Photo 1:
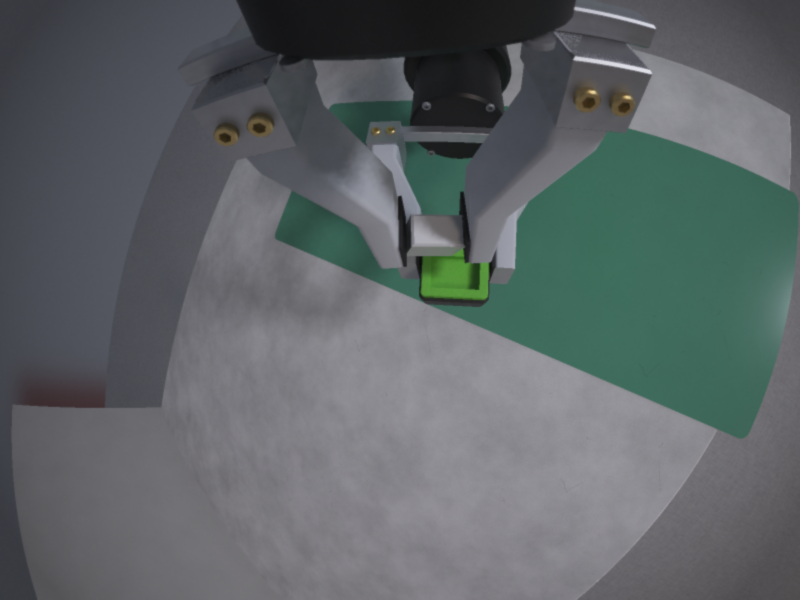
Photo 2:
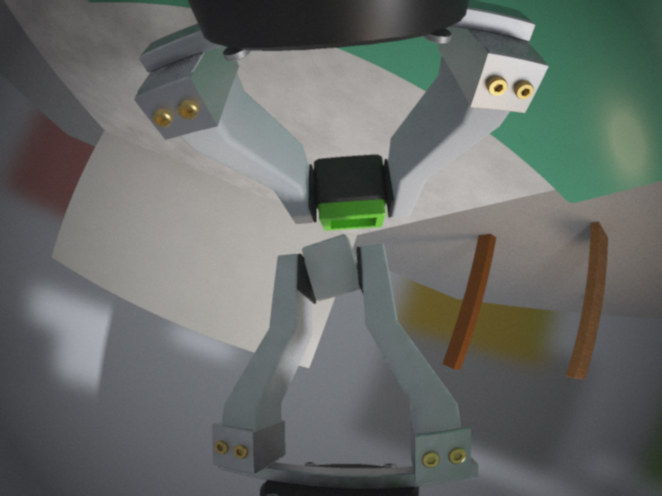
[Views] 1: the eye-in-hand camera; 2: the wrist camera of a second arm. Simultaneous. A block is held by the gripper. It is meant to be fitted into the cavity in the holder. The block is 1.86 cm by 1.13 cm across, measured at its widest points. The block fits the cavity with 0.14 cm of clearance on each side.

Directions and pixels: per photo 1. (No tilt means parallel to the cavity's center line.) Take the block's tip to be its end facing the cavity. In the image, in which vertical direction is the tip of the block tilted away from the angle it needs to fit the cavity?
Up
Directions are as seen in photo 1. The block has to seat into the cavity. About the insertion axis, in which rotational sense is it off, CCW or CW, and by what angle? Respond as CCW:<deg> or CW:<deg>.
CCW:5
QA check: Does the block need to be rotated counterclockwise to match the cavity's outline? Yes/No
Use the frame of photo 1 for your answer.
No
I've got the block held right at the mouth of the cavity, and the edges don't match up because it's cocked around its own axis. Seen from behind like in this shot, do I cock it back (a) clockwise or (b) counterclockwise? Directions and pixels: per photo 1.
a
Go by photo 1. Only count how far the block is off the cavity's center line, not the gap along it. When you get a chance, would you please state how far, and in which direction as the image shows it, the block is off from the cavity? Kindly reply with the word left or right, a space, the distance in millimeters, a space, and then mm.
left 11.0 mm
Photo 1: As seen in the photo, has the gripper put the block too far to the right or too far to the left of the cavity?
It has put it too far to the left.
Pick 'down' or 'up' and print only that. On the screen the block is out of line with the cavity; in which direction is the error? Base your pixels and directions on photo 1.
up
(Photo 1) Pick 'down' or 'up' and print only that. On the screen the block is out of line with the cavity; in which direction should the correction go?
down
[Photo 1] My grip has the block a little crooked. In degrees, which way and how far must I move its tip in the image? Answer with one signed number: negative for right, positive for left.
-14°
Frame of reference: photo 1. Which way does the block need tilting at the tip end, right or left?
Right
